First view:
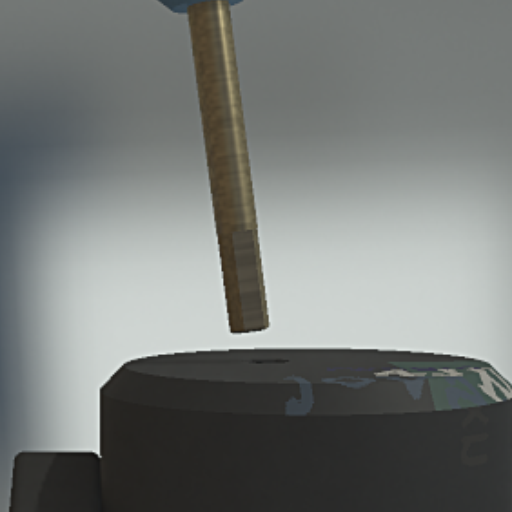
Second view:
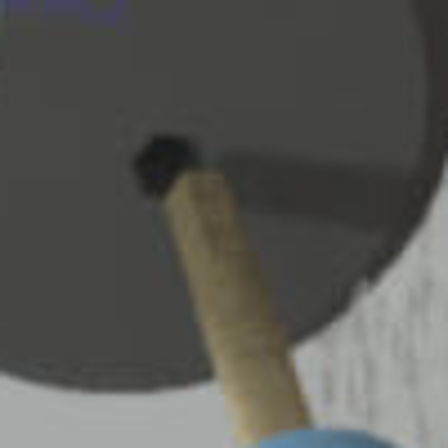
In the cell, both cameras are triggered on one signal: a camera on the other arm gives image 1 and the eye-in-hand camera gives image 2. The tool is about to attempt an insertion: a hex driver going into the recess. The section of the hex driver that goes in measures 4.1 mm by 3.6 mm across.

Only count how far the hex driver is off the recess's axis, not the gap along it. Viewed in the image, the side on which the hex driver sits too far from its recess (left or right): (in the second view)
Right
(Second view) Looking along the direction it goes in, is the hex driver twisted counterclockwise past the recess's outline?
Yes.
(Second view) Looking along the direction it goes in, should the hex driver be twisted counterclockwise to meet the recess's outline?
No.
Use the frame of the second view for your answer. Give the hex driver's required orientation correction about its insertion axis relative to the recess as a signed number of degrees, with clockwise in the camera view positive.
9°
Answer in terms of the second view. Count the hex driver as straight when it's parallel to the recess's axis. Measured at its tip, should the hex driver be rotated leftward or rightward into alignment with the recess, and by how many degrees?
Rightward, 7°
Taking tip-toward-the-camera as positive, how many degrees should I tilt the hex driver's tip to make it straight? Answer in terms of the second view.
-2 degrees
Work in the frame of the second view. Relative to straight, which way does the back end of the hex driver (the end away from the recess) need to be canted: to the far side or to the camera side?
Camera side
